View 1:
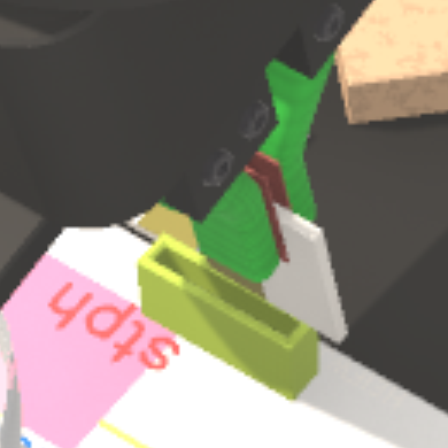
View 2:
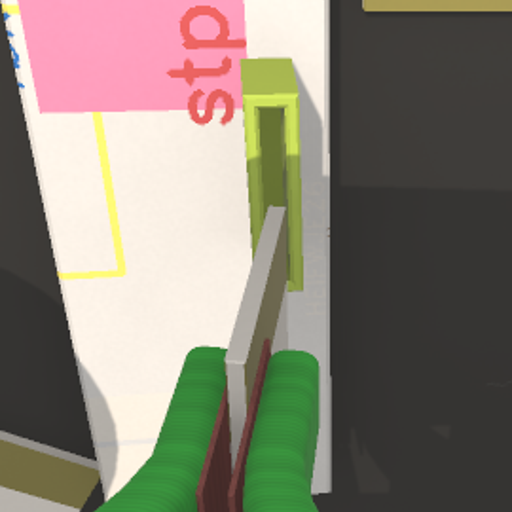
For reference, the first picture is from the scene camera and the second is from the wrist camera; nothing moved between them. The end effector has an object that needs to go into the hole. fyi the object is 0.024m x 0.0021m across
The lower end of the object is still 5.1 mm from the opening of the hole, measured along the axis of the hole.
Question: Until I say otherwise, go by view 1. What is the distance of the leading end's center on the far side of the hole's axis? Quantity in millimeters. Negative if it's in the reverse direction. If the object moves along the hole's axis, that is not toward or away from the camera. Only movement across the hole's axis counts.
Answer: -6
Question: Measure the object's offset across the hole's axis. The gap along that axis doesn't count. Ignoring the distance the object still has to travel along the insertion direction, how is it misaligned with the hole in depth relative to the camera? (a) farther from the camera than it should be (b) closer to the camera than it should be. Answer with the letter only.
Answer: b
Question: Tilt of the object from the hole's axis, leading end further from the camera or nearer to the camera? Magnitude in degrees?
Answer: 8.6° further
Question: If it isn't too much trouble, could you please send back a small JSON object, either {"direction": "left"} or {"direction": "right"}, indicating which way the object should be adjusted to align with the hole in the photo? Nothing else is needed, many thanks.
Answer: {"direction": "left"}
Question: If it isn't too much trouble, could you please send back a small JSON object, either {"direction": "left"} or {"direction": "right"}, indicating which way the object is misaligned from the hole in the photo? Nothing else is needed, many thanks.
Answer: {"direction": "right"}
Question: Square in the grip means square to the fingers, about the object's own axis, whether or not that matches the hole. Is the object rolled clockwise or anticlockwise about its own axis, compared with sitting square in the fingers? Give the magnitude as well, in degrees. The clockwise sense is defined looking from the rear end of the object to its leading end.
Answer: 1.0° clockwise
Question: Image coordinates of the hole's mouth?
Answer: [225, 288]
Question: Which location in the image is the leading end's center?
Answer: [277, 299]
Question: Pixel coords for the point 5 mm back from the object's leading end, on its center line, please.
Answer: [273, 284]
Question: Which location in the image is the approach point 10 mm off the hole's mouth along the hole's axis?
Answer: [223, 248]
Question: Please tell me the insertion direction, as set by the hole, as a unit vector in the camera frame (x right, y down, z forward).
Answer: [0.03, 0.66, 0.75]
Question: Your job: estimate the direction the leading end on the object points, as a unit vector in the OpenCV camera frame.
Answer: [0.13, 0.53, 0.84]
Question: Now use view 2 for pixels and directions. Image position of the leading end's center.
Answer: [279, 286]
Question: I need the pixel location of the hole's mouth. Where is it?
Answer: [275, 201]
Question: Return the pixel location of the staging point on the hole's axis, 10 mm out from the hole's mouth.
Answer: [280, 239]
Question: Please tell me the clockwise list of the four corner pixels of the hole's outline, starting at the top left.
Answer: [258, 110], [284, 109], [290, 282], [267, 283]
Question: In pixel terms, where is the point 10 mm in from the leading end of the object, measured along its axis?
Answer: [269, 330]
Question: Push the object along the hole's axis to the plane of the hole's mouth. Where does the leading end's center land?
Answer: [277, 266]
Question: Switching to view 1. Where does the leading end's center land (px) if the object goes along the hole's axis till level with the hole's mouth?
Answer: [278, 320]
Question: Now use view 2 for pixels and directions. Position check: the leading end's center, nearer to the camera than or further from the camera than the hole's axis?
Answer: further
